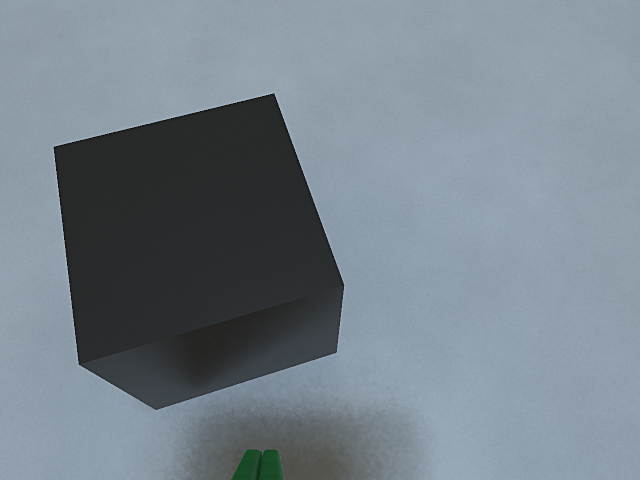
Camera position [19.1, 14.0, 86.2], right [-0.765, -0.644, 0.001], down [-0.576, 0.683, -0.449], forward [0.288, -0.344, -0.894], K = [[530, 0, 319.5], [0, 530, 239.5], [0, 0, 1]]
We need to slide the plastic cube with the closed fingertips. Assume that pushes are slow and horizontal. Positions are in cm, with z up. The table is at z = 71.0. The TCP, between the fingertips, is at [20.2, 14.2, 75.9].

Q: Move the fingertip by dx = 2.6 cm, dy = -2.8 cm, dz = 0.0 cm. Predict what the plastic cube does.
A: It slides, and turns counterclockwise by about 10° (seen from above).

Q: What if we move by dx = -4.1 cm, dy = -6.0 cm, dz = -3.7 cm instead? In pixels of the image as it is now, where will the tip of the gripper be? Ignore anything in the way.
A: [550, 396]

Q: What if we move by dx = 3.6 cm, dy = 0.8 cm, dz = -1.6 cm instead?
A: [127, 387]

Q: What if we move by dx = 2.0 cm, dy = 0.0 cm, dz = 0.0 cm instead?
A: [186, 396]
